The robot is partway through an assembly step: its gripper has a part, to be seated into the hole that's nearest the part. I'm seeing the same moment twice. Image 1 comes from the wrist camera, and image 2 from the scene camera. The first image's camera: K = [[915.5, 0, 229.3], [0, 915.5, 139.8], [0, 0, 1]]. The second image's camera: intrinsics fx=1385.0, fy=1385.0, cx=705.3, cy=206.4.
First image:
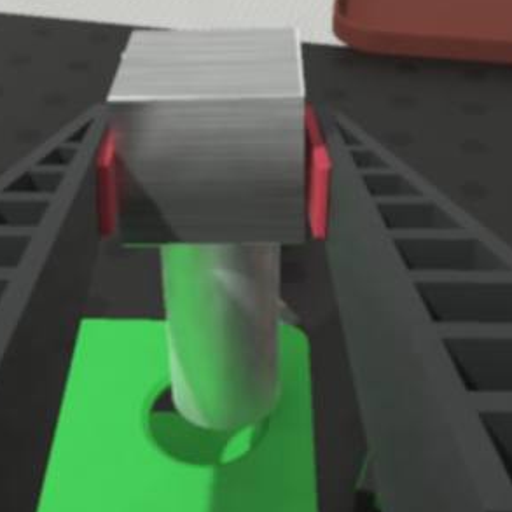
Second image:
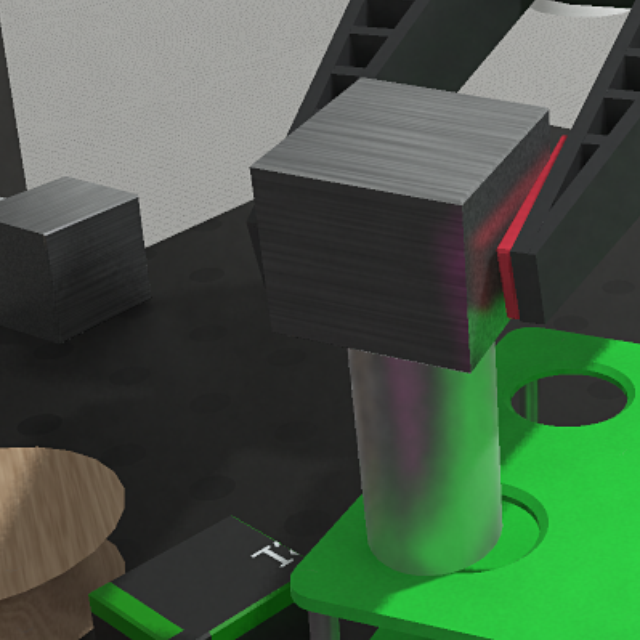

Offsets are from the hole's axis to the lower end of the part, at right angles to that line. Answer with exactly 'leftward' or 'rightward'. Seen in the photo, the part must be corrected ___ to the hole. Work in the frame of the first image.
leftward
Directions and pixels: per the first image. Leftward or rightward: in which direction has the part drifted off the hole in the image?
Rightward
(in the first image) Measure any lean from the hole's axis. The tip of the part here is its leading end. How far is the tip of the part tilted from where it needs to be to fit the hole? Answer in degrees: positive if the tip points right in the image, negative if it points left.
+2°
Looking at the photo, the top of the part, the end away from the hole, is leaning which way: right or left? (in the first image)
left
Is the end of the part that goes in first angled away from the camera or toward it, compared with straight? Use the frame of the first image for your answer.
toward
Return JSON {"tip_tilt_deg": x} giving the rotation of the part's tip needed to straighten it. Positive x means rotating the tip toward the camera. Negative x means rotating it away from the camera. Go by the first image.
{"tip_tilt_deg": -7}
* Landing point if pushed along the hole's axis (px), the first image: (226, 395)
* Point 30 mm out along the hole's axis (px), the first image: (202, 313)
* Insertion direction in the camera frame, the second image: [-0.04, 0.92, 0.38]
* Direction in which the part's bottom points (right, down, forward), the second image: [-0.04, 0.87, 0.49]
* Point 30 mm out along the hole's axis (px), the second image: (465, 382)
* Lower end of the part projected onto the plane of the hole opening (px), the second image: (435, 535)
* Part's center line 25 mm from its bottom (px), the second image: (427, 418)
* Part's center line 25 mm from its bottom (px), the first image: (222, 300)
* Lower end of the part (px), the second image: (435, 527)
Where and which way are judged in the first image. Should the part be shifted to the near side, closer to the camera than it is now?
Yes
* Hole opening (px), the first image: (205, 412)
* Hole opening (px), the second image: (470, 524)
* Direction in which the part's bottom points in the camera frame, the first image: [0.04, 0.89, 0.45]
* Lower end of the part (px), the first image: (226, 390)
